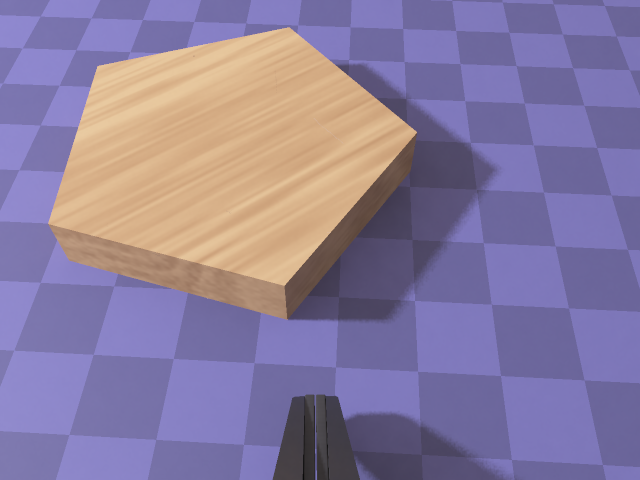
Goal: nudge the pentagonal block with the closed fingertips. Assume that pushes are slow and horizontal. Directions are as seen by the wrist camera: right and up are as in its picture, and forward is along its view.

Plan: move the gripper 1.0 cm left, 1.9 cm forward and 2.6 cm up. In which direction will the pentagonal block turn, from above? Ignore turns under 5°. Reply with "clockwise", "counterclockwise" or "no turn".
no turn
